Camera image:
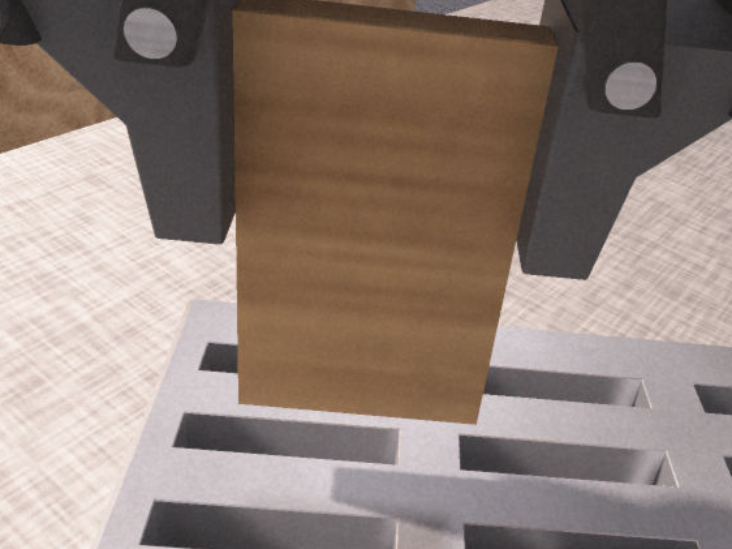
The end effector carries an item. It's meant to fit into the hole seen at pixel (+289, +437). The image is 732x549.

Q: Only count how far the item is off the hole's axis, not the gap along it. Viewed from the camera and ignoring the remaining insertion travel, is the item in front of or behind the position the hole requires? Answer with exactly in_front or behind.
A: in_front
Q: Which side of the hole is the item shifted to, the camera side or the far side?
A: The camera side, 5.2 mm.
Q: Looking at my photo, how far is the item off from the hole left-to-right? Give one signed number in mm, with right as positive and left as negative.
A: +9.7 mm
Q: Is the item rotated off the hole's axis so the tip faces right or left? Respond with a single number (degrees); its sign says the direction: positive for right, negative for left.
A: 0
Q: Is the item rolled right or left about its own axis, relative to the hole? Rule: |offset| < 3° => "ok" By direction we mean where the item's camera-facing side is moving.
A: ok
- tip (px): [359, 400]
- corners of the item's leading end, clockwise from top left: [246, 374], [474, 395], [476, 425], [238, 404]
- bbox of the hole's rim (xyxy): [173, 412, 399, 464]
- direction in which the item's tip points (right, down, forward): [-0.11, 0.84, 0.54]
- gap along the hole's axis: 13.8 mm
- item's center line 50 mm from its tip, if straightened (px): [394, 55]
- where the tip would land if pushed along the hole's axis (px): [352, 467]
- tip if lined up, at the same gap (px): [292, 370]
